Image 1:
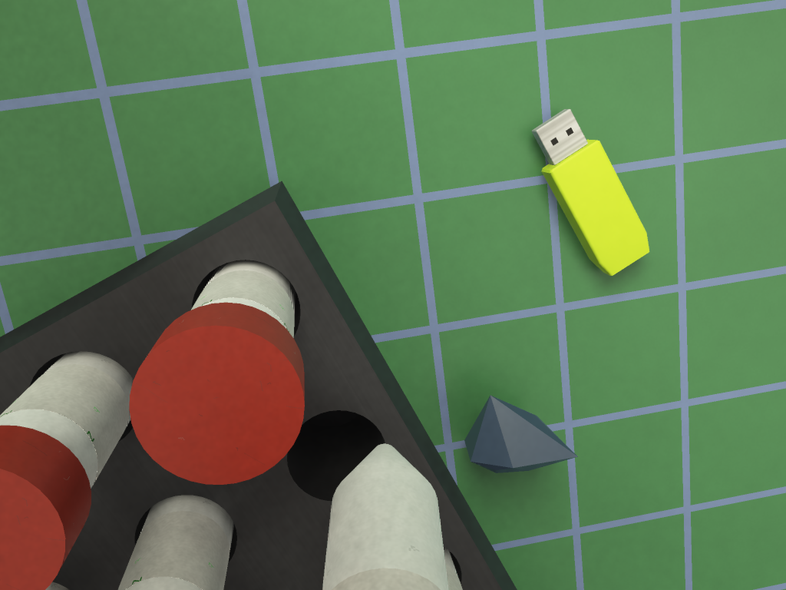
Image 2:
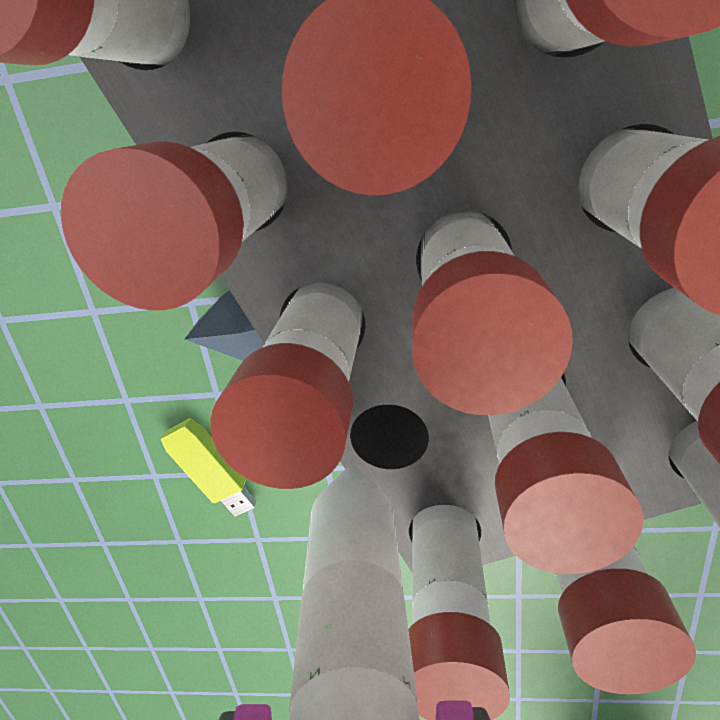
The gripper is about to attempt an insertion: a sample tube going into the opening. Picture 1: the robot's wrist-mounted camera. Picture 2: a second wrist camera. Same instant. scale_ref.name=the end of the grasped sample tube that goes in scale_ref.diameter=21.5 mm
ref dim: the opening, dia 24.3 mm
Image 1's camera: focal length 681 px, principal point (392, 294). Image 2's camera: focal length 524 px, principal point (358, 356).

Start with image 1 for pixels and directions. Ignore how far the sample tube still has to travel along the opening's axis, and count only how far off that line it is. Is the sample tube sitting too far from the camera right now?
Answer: No

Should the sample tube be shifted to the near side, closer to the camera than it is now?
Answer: No

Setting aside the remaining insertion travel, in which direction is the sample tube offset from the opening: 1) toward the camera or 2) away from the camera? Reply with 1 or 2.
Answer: 1

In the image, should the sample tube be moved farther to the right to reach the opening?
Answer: No

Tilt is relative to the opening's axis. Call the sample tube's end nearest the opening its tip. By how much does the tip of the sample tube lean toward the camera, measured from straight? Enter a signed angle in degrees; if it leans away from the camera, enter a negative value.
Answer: 5°

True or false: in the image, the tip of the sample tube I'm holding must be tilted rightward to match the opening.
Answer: False

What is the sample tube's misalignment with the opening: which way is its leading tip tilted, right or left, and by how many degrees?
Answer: Right, 7 degrees
